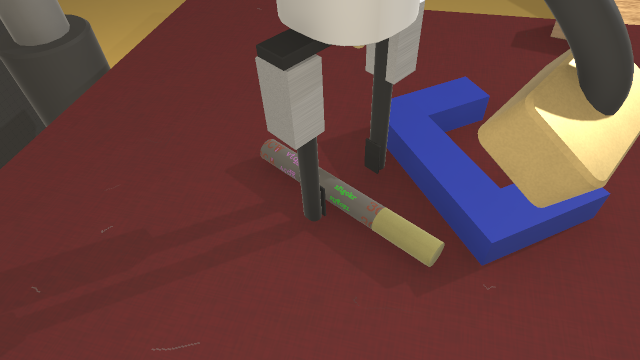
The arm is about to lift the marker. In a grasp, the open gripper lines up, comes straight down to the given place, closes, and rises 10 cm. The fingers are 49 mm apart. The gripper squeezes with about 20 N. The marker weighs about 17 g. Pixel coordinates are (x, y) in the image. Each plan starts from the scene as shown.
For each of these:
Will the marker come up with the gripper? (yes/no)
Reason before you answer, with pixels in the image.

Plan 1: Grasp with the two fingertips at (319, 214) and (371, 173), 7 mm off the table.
Way in: clear.
The fingers overlap it by 9 mm from their tips.
Width at the pads: 15 mm
Once gripped, the pads press on it head-on.
Weight: about 17 g
Center of mass: (342, 195), 0 mm horizontally from the middle of where it's gripped
The pads can hold that.
Answer: yes

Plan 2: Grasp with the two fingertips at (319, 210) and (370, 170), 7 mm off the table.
Way in: clear.
The fingers overlap it by 10 mm from their tips.
Width at the pads: 15 mm
Once gripped, the pads press on it head-on.
Weight: about 17 g
Center of mass: (342, 195), 3 mm horizontally from the middle of where it's gripped
The pads can hold that.
Answer: yes

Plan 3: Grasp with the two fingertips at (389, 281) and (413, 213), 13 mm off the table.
Way in: clear.
The fingers overlap it by 3 mm from their tips.
They meet a corner or a slope.
That's too steep for friction to hold.
Answer: no

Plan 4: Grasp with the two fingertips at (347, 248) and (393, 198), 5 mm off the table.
Way in: clear.
The fingers overlap it by 11 mm from their tips.
Width at the pads: 16 mm
Once gripped, the pads press on it head-on.
Weight: about 17 g
Center of mass: (342, 195), 28 mm horizontally from the middle of where it's gripped
The pads can hold that.
Answer: yes

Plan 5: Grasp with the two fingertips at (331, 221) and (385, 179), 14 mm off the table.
Way in: clear.
The fingers overlap it by 2 mm from their tips.
They meet a corner or a slope.
That's too steep for friction to hold.
Answer: no
